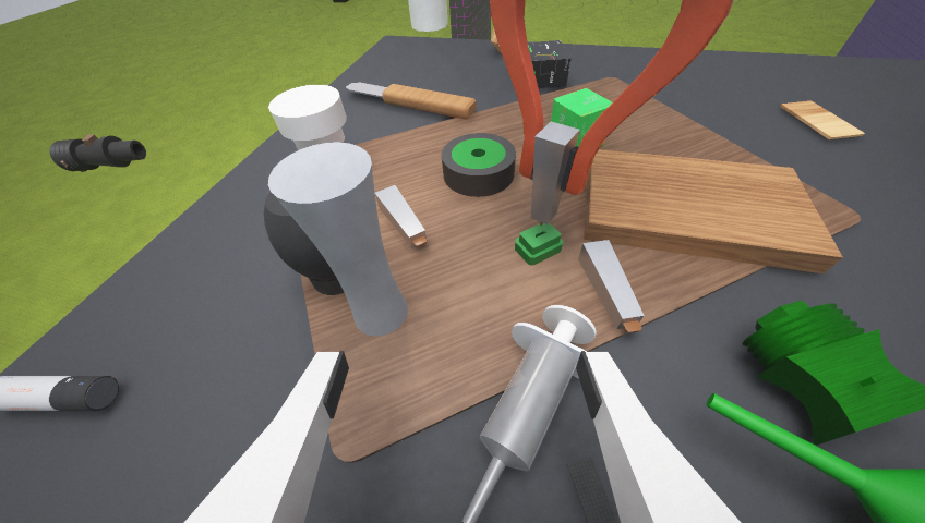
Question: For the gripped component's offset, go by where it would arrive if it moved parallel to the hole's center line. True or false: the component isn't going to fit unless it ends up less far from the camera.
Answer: False
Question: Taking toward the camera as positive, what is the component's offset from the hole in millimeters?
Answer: 2.5 mm
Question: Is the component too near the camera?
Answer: Yes
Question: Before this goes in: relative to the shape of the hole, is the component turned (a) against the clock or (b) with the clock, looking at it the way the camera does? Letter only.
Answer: a
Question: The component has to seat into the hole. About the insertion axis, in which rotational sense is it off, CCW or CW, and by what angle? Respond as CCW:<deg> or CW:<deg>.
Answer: CCW:25
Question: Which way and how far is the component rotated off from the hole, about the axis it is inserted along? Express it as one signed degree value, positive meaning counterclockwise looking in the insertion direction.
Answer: +25°
